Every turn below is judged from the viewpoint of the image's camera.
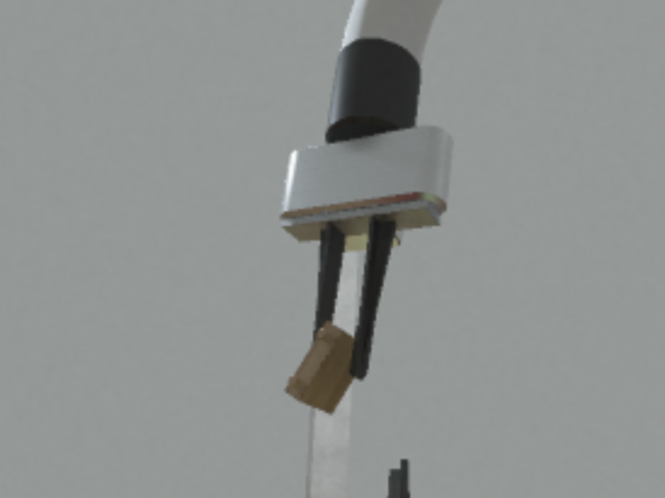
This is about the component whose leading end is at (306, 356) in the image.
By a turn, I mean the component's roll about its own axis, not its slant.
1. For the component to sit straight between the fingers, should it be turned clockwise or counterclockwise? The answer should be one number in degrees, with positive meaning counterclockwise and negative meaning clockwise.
28
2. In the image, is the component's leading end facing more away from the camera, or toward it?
toward
